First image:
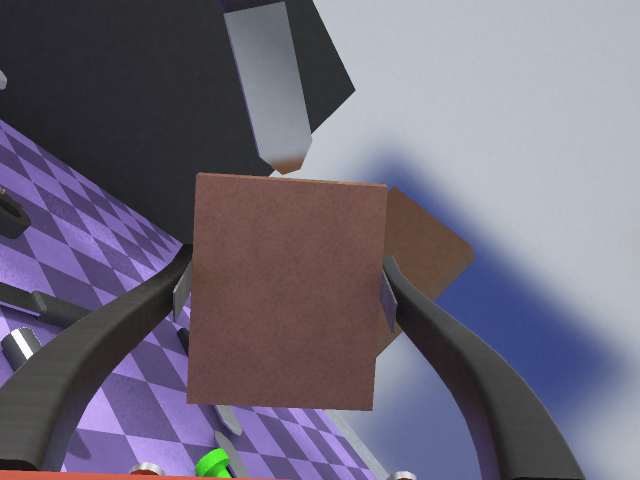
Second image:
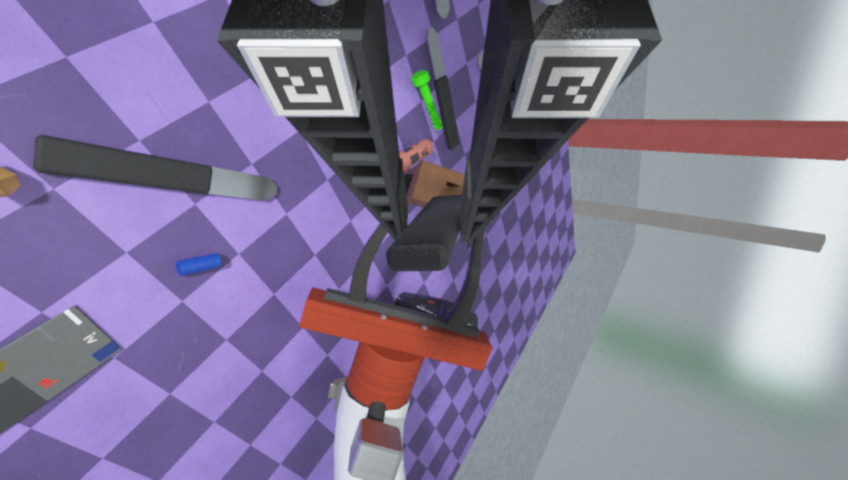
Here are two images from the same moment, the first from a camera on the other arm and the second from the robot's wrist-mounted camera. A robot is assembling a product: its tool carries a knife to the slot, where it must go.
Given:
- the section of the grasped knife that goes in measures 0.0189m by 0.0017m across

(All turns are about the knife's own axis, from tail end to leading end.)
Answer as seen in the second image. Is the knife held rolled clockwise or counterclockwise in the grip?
counterclockwise
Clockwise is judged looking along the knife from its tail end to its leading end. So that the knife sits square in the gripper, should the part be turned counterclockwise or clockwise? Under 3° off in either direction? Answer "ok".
clockwise
